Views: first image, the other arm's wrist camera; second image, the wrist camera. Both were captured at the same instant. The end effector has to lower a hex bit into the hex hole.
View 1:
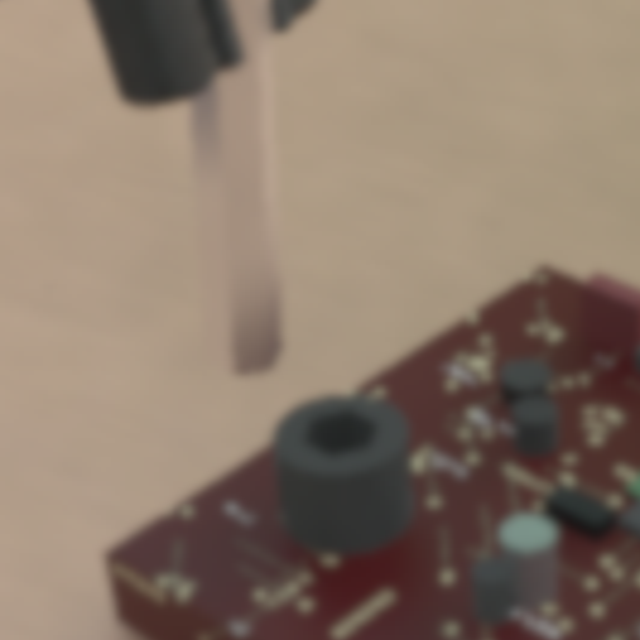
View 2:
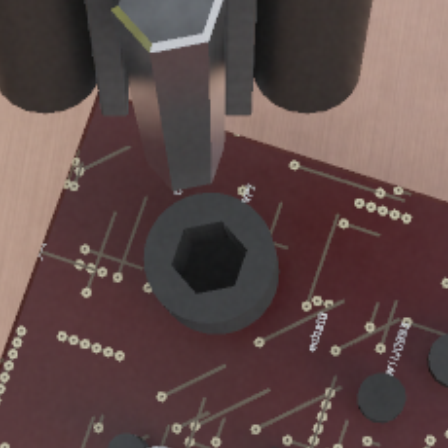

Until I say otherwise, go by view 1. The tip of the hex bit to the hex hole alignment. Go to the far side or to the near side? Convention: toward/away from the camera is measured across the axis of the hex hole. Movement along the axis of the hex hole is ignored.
Near side

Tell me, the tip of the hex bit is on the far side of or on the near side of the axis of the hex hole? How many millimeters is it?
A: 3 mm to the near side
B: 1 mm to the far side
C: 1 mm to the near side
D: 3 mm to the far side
D

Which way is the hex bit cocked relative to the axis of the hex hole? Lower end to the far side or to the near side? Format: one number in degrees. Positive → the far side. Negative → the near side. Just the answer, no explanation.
-3

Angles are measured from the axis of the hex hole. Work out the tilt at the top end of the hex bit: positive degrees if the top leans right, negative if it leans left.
+4°

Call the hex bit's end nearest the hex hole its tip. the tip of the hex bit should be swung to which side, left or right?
right

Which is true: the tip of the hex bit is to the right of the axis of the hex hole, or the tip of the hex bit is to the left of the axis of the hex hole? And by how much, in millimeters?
10 mm left

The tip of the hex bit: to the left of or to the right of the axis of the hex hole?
Left
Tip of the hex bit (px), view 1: (244, 359)
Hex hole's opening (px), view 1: (340, 432)
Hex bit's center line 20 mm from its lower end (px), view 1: (236, 203)
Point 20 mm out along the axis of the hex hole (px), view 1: (327, 289)
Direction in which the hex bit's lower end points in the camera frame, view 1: [-0.03, 0.82, 0.57]
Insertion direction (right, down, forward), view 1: [0.03, 0.78, 0.62]
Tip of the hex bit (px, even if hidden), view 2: (185, 155)
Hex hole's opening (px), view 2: (209, 257)
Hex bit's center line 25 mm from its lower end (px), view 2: (180, 104)
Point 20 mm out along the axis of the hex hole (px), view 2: (193, 227)
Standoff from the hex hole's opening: 9 mm
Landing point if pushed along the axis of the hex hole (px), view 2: (193, 172)
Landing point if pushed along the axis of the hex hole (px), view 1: (252, 424)

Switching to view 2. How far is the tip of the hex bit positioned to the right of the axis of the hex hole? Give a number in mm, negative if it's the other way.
-2

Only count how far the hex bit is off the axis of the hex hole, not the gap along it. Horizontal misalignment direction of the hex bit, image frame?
left

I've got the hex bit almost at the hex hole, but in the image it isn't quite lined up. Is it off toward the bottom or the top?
top
